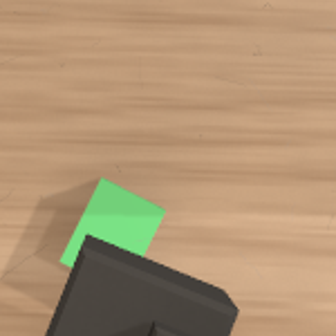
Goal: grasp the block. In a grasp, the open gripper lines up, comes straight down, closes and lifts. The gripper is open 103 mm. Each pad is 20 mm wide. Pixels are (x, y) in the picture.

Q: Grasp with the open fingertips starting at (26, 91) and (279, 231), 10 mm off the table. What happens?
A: The fingers miss it, and close on air.
